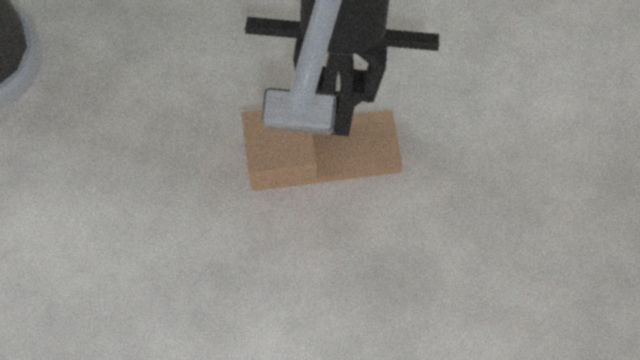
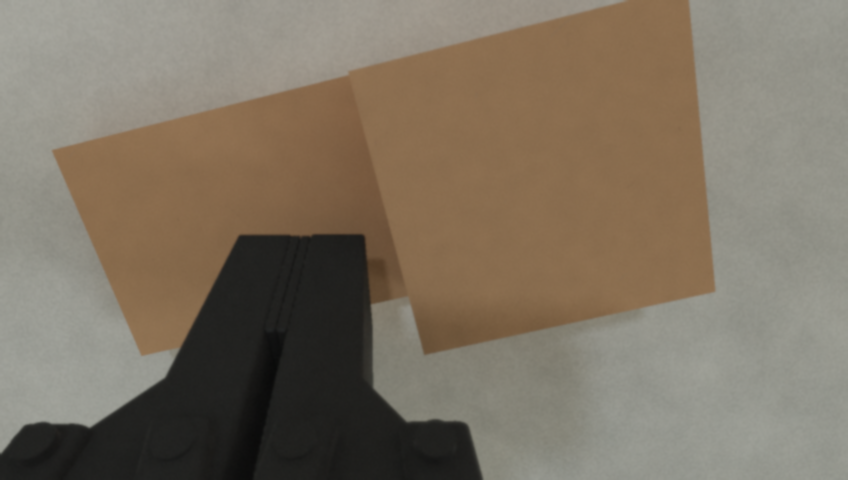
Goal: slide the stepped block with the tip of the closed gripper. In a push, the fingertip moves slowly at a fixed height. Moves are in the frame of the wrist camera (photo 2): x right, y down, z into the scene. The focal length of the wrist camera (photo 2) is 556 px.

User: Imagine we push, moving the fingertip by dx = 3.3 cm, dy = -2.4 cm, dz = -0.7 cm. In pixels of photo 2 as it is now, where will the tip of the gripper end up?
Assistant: (500, 147)

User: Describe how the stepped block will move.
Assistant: It slides along with almost no turn.
